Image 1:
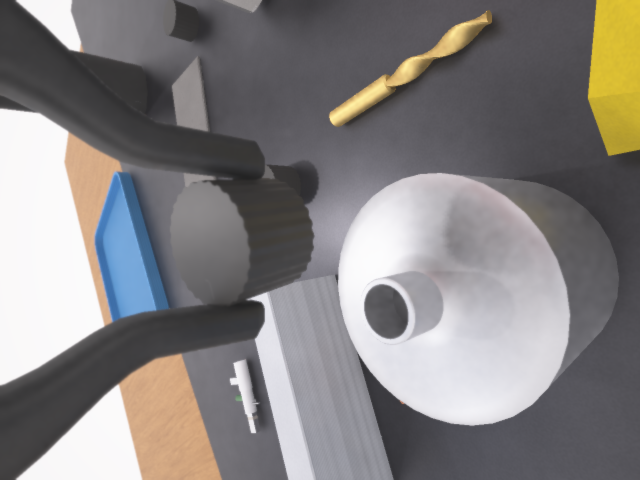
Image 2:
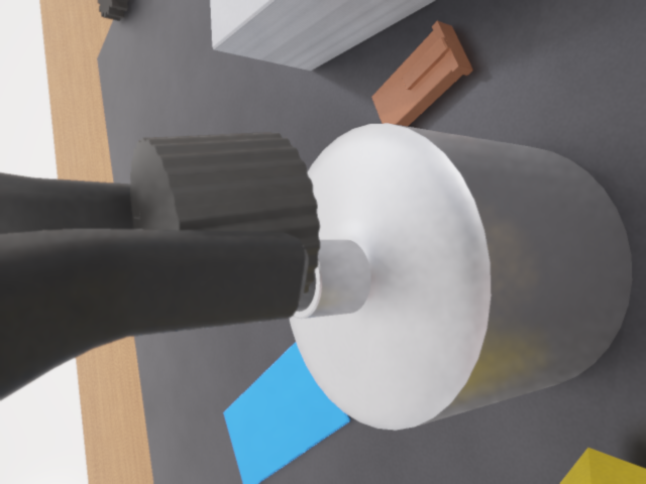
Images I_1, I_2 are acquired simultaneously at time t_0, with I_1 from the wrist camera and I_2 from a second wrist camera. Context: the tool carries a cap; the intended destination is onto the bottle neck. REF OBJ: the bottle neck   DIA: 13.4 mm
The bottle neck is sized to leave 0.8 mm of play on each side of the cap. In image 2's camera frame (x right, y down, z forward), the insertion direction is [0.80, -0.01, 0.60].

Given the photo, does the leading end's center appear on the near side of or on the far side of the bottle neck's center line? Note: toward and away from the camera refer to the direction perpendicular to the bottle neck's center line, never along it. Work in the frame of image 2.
Near side

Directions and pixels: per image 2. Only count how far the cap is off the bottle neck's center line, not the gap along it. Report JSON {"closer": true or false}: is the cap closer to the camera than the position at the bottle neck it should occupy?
{"closer": true}

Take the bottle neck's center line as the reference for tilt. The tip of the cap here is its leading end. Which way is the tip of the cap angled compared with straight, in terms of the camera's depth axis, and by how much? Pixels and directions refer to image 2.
Toward the camera, 7°

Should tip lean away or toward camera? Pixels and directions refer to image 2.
away

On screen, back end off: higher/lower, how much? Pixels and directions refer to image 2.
Lower, 7°
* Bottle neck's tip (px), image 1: x=385, y=311
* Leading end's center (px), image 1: x=271, y=232
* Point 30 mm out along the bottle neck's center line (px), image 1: x=257, y=353
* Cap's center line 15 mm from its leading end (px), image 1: x=206, y=245
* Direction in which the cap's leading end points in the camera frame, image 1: [0.61, -0.15, 0.78]
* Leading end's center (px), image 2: x=277, y=218
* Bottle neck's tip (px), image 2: x=297, y=279
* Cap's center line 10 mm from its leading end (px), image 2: x=198, y=228
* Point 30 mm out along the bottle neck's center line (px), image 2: x=115, y=289
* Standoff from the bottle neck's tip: 16.3 mm
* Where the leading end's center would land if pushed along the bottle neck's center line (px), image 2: x=375, y=220
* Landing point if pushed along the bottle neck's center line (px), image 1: x=331, y=228
